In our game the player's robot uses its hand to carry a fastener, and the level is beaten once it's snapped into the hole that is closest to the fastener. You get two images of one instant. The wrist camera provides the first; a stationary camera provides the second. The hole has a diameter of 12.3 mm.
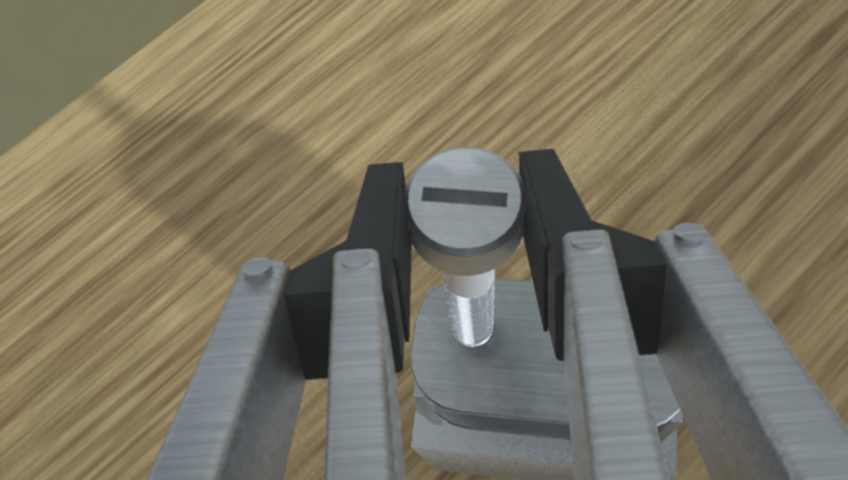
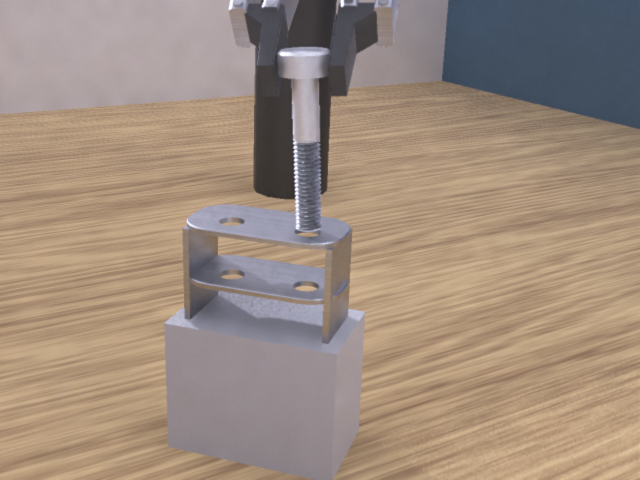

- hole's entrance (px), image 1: (474, 325)
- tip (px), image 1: (472, 326)
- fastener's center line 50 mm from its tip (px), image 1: (468, 259)
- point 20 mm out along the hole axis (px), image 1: (468, 303)
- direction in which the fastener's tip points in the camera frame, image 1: [0.07, 0.41, 0.91]
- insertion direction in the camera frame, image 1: [0.13, 0.40, 0.91]
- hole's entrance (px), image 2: (307, 231)
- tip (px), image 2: (309, 228)
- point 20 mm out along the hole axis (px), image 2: (309, 189)
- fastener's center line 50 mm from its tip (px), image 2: (306, 119)
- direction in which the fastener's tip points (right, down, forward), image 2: [0.02, 0.94, 0.34]
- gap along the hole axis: 1.5 mm
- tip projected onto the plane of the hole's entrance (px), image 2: (309, 231)
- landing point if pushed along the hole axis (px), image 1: (472, 328)
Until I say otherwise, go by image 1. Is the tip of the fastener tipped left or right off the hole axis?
left
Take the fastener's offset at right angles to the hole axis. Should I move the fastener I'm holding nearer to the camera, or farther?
I should move it farther.
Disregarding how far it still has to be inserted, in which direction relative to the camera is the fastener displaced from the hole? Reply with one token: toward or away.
toward
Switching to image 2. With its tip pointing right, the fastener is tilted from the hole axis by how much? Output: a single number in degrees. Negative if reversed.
3
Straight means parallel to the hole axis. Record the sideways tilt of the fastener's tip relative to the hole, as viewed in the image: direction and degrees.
Right, 3°
